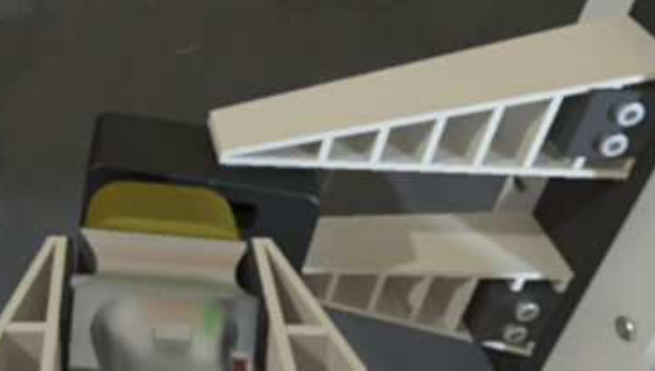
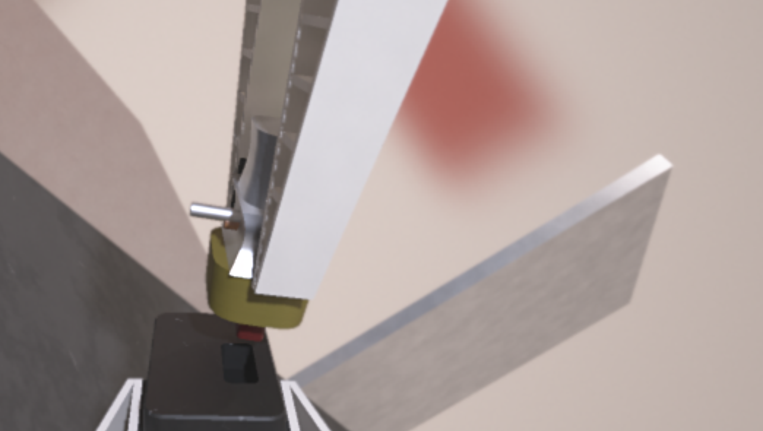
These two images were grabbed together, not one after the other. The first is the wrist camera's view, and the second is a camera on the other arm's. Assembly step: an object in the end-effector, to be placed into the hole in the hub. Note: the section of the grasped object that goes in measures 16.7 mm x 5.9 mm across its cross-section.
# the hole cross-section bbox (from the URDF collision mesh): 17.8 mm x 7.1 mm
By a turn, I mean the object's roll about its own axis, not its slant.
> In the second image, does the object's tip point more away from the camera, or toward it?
away
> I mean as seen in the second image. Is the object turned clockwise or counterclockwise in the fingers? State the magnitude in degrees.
5.2 degrees clockwise
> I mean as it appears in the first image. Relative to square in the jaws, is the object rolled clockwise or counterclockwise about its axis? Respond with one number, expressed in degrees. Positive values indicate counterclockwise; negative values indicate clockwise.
-5.2
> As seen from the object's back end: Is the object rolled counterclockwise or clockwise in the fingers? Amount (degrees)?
5.2 degrees clockwise
